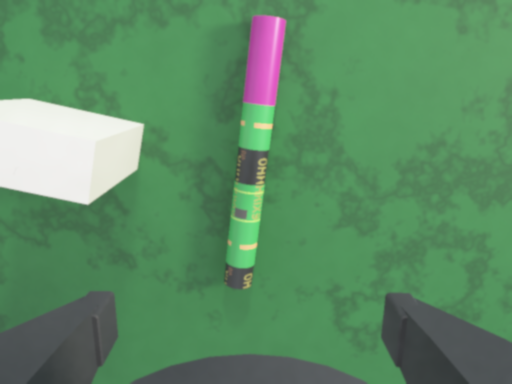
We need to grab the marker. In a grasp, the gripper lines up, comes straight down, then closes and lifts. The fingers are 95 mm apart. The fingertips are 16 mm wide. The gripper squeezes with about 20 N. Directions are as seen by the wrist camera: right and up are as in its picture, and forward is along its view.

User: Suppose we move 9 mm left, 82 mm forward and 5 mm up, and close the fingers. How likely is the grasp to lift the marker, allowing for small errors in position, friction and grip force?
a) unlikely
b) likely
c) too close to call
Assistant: b

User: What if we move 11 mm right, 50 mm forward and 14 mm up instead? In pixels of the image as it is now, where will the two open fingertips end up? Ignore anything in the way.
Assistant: (175, 252) and (371, 253)

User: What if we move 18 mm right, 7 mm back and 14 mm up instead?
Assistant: (163, 279) and (441, 281)
